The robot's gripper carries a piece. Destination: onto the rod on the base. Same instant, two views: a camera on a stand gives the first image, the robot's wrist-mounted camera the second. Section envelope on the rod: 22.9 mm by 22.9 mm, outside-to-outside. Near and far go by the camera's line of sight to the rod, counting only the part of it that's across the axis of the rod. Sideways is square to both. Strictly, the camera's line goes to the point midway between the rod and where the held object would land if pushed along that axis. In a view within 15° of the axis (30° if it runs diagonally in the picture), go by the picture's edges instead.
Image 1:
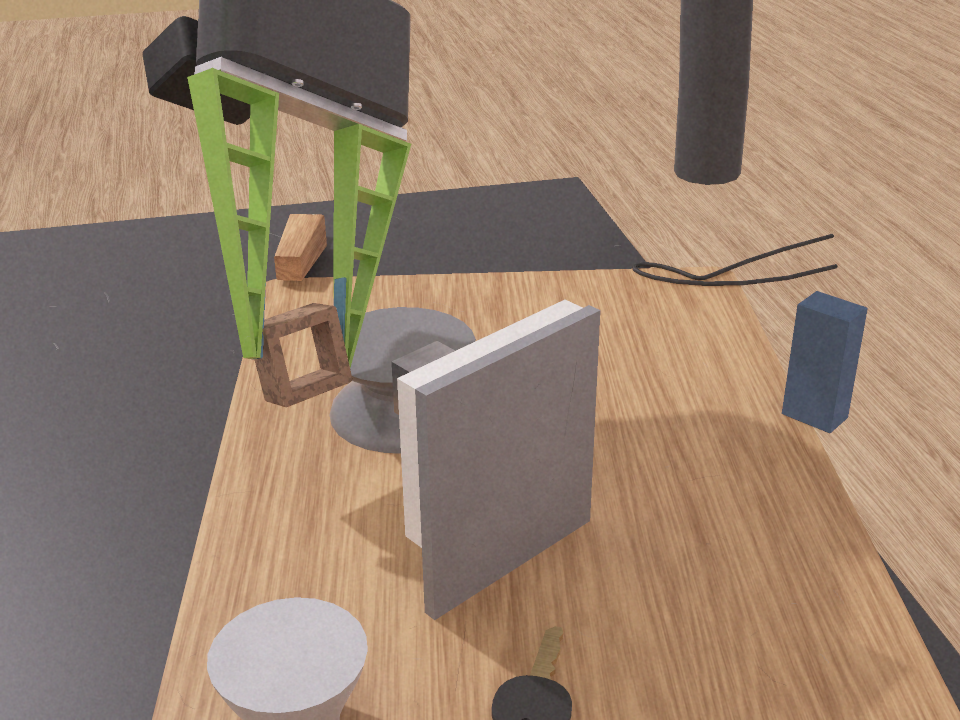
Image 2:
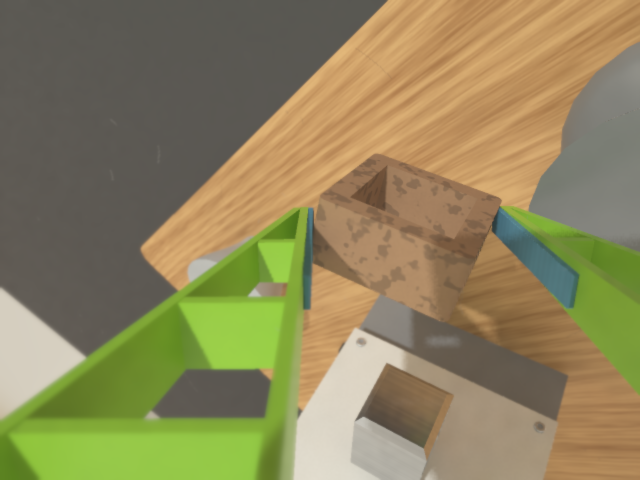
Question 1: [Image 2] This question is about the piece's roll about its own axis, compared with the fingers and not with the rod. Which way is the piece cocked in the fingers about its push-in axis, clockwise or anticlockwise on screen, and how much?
clockwise, 27.0°
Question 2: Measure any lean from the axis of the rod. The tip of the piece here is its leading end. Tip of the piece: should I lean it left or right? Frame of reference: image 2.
Right.
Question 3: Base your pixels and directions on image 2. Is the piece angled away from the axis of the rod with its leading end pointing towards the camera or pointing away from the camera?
Towards
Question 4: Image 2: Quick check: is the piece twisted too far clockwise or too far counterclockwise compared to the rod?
counterclockwise
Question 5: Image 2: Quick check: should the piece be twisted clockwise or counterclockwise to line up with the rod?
clockwise
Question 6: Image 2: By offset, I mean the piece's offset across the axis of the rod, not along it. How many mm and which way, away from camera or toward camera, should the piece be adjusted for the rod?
11.4 mm toward the camera.
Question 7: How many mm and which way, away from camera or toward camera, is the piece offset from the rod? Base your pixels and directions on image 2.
11.4 mm away from the camera.
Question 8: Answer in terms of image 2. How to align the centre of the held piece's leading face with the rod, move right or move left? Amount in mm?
Right, 9.7 mm
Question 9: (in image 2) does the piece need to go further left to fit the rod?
no
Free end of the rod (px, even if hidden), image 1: [412, 374]
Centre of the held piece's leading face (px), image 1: [310, 356]
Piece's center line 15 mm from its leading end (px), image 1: [292, 352]
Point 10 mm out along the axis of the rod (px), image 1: [395, 364]
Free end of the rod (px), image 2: [405, 405]
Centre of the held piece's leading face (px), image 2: [397, 257]
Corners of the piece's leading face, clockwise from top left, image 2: [304, 260], [361, 206], [479, 254], [446, 325]
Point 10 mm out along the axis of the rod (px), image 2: [409, 389]
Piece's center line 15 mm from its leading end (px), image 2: [415, 204]
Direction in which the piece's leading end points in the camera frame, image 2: [-0.18, 0.83, 0.53]
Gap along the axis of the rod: 51.4 mm
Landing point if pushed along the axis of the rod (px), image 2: [381, 364]
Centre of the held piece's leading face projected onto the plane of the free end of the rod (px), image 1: [389, 404]
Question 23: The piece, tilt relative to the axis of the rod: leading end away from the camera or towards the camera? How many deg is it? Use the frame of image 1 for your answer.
Towards, 14.4°
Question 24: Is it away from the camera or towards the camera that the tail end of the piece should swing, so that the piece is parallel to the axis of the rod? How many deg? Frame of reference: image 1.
Towards, 14.4°
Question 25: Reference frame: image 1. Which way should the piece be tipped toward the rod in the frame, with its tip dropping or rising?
dropping
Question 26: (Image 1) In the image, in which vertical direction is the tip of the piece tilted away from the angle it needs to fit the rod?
Up
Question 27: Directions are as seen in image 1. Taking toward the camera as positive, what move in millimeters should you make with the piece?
-2.4 mm
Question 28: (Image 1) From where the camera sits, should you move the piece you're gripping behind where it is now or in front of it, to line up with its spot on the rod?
Behind
